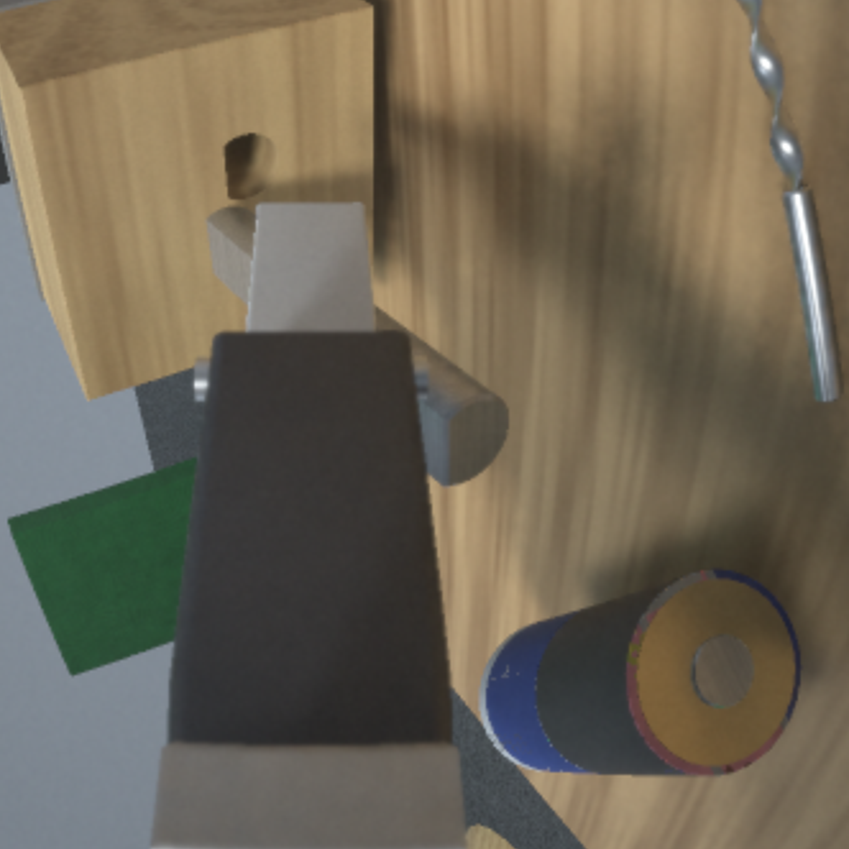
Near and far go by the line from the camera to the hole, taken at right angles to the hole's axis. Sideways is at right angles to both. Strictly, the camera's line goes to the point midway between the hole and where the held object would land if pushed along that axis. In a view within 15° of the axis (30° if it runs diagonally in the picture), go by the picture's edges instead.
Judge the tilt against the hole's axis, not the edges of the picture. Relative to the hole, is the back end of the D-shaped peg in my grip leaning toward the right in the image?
Yes
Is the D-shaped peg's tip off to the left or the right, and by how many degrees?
The left, 7°
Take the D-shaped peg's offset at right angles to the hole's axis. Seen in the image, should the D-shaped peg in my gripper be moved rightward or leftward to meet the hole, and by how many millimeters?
Rightward, 11.8 mm
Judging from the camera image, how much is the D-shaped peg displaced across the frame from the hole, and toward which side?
11.8 mm toward the left
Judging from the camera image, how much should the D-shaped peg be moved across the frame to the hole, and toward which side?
11.8 mm toward the right
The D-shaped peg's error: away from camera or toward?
Away from the camera.
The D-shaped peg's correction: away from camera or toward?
Toward the camera.
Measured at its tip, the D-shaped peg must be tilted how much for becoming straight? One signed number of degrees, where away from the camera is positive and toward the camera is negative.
-7°
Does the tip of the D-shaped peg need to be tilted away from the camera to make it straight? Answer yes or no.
no
